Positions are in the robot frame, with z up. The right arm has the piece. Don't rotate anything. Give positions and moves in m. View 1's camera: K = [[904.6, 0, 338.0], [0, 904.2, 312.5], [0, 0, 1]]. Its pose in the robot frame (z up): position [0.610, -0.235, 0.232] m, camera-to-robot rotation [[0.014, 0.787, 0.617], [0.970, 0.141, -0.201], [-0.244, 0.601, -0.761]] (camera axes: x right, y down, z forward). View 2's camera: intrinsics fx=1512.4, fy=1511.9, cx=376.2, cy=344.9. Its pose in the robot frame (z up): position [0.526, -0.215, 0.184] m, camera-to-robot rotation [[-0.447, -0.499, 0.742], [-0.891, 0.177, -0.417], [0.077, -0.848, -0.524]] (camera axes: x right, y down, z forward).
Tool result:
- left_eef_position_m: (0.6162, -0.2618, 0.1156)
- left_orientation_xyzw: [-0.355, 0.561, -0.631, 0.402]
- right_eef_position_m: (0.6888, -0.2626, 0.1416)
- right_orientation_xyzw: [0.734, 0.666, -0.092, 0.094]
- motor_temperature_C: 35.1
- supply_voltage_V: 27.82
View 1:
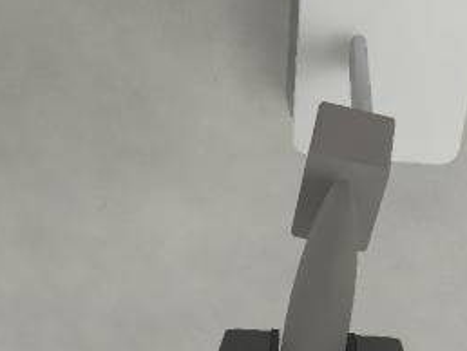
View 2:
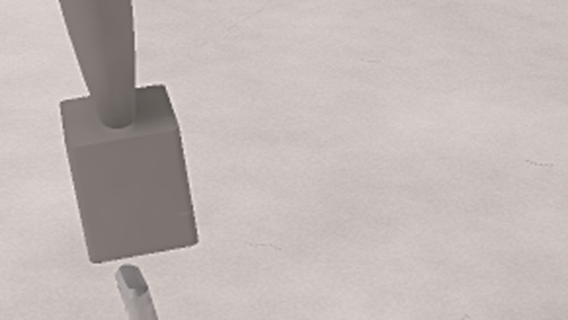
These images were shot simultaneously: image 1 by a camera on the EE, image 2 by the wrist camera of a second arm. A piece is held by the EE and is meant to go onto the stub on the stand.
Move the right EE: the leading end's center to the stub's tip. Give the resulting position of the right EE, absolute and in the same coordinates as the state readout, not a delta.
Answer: (0.6889, -0.2614, 0.1349)
